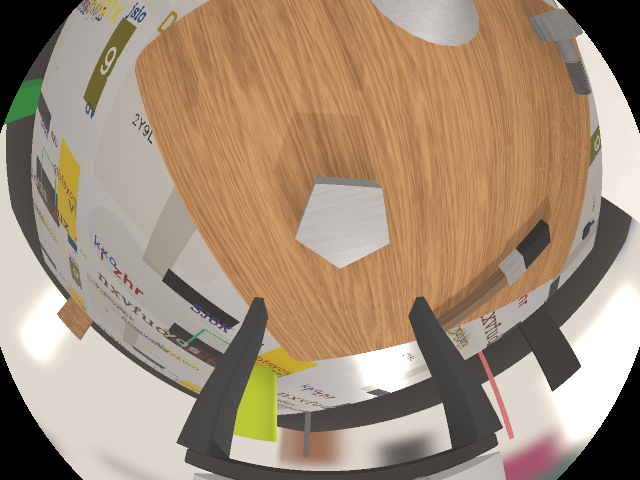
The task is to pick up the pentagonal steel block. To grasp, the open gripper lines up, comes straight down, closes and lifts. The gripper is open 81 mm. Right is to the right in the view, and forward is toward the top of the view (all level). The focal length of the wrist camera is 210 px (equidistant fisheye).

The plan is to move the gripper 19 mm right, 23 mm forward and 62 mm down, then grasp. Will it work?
No.

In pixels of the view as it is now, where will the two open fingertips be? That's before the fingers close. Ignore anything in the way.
(307, 219) and (415, 222)

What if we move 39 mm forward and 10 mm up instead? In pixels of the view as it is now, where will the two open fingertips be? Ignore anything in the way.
(244, 261) and (443, 262)

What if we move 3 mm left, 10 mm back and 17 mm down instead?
(269, 297) and (396, 298)

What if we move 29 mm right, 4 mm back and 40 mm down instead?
(320, 268) and (428, 267)

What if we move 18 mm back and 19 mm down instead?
(276, 304) and (396, 304)

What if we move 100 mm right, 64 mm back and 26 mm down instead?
(401, 331) and (472, 320)

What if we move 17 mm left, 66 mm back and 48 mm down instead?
(271, 314) and (359, 315)

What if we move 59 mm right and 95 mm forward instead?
(407, 111) and (540, 154)
